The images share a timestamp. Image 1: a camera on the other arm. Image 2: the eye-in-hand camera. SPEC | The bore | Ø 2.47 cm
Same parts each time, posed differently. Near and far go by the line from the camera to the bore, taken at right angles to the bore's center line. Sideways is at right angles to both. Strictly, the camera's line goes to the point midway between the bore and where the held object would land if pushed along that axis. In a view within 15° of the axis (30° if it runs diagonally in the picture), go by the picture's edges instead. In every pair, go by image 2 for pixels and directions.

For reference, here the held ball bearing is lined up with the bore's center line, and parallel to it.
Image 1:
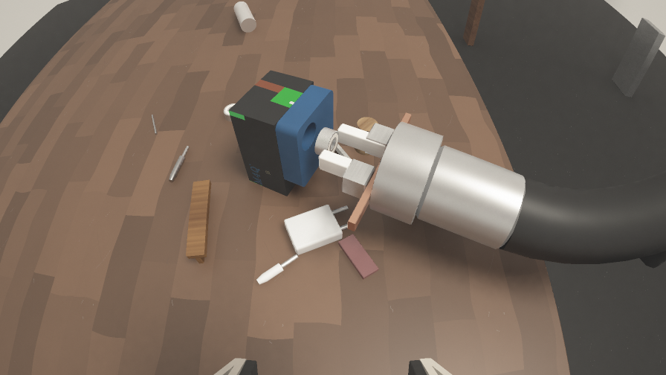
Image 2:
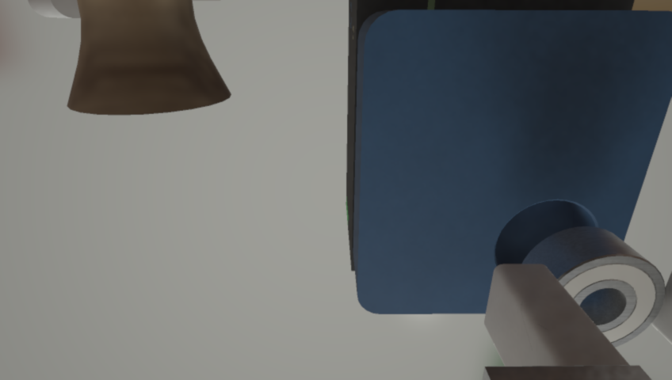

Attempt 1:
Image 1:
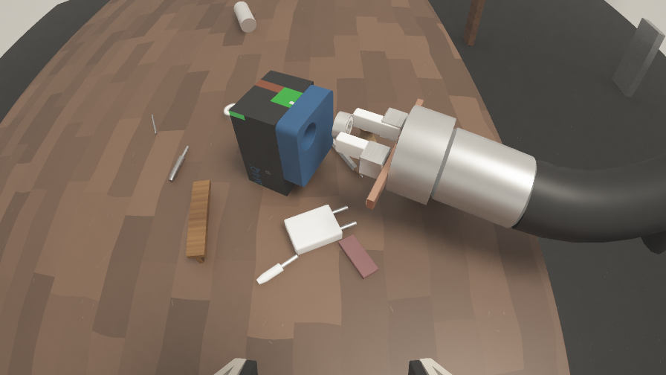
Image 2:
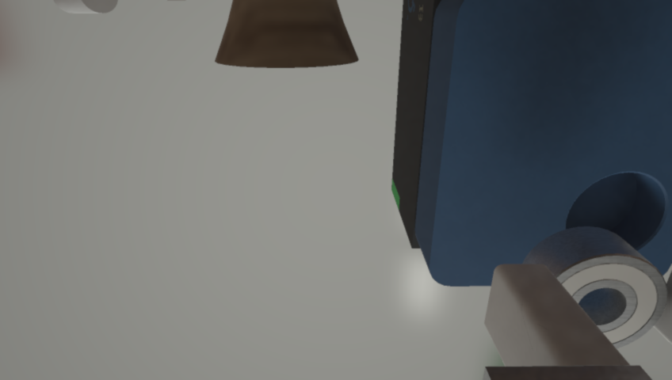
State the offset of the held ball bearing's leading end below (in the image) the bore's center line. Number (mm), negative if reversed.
16

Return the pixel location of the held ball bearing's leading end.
(575, 274)

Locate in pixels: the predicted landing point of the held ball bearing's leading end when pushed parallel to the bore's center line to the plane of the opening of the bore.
(538, 235)

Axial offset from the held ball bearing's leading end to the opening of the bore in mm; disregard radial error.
17 mm

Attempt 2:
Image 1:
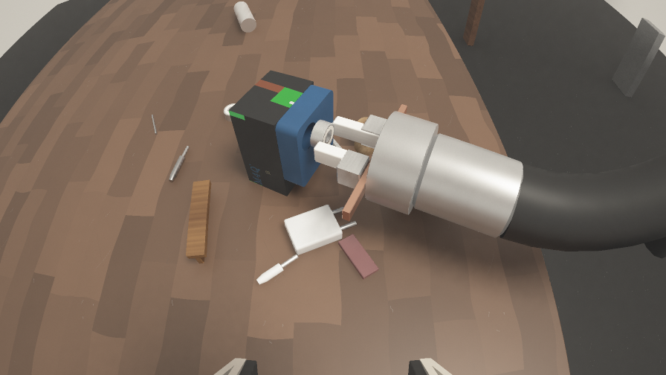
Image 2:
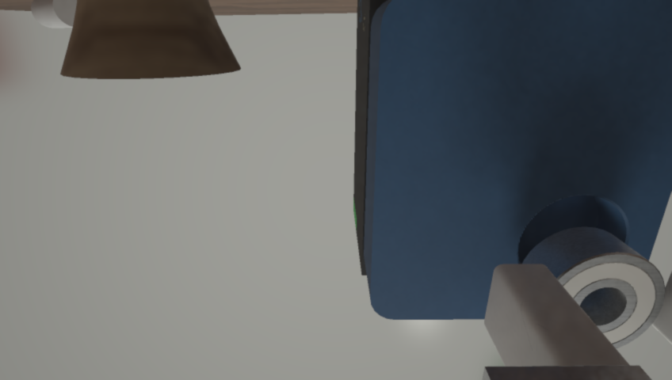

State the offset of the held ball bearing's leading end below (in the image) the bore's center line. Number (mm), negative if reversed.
5

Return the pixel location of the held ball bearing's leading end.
(572, 275)

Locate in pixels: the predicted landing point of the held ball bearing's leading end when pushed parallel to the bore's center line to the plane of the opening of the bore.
(557, 261)

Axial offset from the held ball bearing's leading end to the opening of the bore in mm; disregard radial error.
6 mm

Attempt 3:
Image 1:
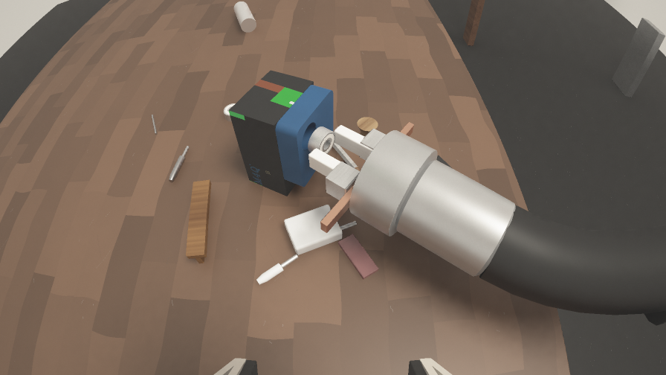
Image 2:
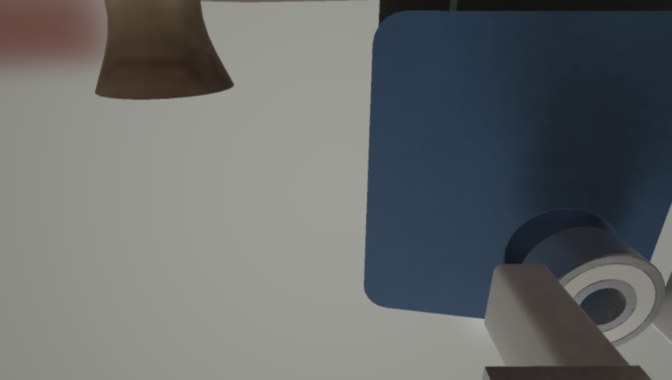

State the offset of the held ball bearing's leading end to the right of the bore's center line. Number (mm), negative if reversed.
0

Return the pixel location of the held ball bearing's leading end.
(572, 274)

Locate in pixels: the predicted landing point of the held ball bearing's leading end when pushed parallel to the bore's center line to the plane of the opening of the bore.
(561, 256)

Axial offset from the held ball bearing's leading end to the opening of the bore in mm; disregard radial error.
7 mm

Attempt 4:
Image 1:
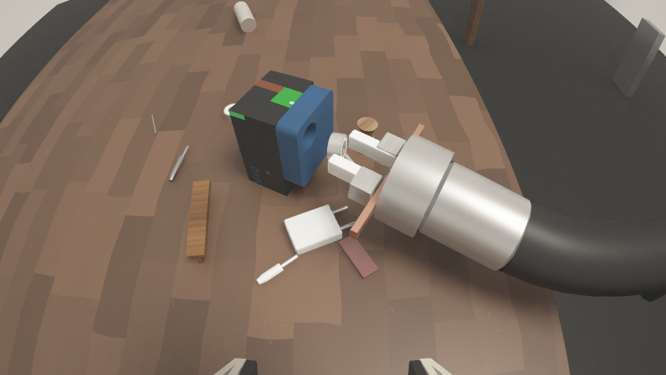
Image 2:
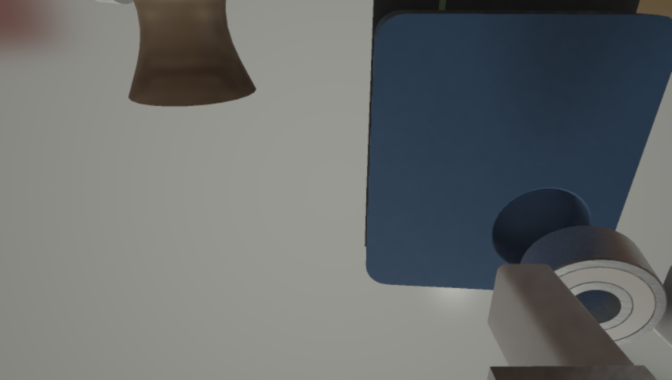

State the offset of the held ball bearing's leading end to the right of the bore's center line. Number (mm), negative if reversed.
2

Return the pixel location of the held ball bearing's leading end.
(578, 271)

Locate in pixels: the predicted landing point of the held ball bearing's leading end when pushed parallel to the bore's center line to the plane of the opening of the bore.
(542, 222)

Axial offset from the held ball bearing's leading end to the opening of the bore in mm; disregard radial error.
21 mm

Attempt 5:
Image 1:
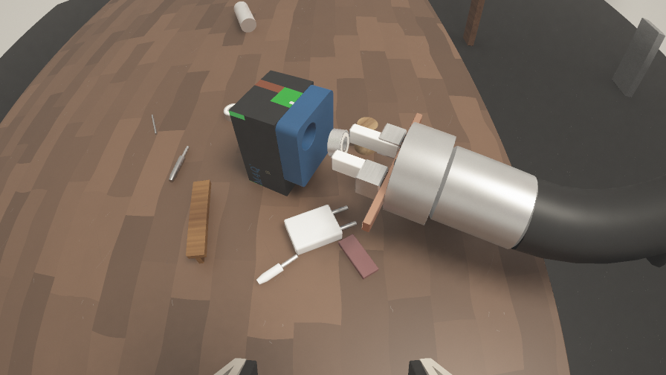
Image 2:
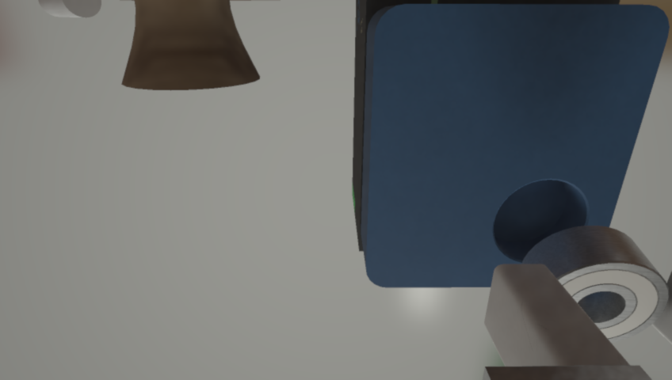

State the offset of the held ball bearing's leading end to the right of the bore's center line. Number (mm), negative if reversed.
-1

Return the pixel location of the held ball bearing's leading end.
(577, 269)

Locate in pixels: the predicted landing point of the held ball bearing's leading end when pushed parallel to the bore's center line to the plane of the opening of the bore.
(532, 223)

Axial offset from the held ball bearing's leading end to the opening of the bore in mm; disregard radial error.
21 mm
